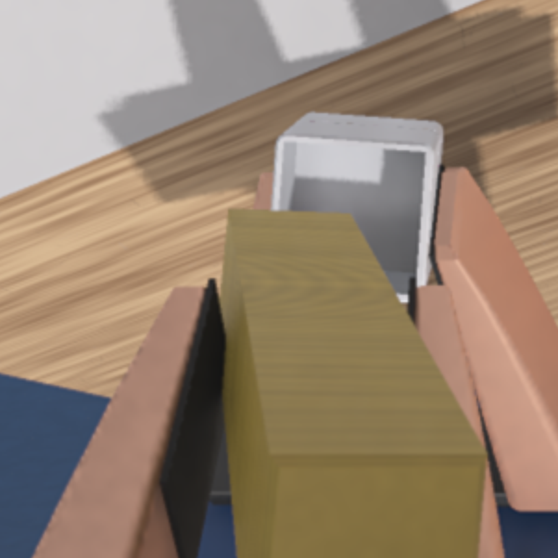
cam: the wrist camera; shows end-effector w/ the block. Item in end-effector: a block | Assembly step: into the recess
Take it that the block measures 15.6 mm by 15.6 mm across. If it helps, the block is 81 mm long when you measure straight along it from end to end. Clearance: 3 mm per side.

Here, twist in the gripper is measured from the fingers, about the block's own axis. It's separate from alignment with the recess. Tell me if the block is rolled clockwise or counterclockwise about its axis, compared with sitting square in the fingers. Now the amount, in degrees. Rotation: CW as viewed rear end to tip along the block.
Clockwise, 6 degrees
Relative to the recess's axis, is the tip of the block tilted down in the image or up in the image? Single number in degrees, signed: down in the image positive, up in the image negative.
-1
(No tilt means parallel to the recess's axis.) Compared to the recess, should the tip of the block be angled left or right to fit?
Right.
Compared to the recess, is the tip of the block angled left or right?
Left.
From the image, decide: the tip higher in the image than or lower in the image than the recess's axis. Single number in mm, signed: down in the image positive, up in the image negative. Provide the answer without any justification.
0.5
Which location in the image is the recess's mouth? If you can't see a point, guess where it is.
(349, 218)
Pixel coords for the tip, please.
(283, 270)
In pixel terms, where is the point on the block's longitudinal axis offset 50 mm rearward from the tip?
(325, 410)
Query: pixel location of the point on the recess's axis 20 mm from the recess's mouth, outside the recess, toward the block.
(330, 249)
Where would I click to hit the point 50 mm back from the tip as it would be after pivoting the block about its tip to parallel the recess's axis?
(185, 408)
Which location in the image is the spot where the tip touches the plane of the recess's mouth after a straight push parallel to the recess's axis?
(318, 221)
